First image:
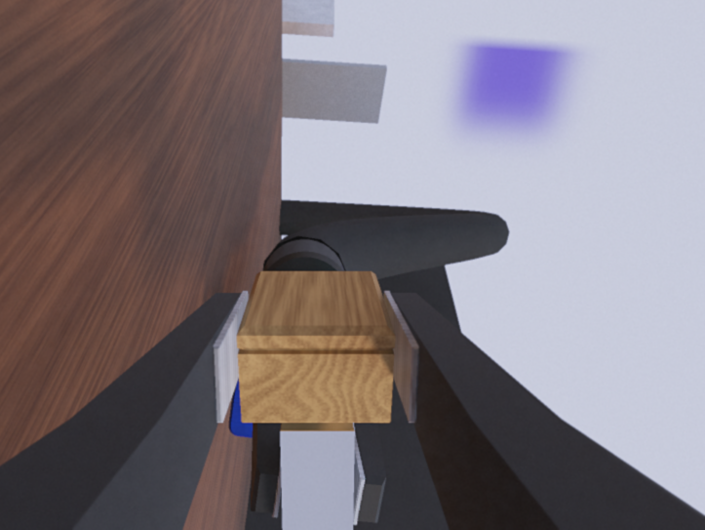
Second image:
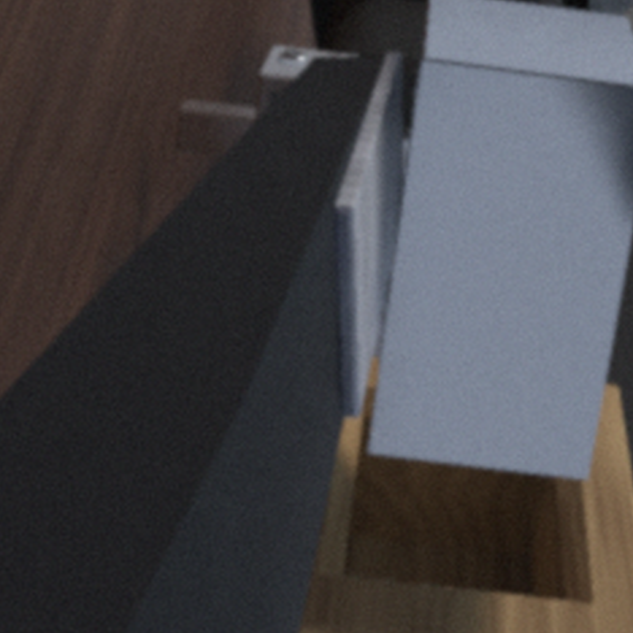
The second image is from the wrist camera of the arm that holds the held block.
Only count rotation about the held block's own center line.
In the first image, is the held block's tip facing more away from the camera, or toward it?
toward

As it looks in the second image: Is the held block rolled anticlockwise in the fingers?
yes
